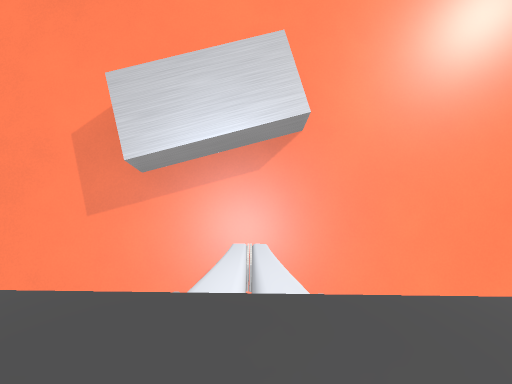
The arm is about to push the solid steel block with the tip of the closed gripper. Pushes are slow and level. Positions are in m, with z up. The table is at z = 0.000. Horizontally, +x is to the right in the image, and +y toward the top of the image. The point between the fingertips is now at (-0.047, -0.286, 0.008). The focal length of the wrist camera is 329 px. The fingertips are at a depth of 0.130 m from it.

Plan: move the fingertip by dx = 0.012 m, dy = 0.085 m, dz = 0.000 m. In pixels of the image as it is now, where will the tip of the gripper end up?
(278, 57)

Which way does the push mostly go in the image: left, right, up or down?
up

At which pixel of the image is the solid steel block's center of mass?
(210, 103)

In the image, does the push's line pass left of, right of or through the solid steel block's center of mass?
Right of it

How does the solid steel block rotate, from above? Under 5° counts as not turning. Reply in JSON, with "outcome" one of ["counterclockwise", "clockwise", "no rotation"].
{"outcome": "counterclockwise"}
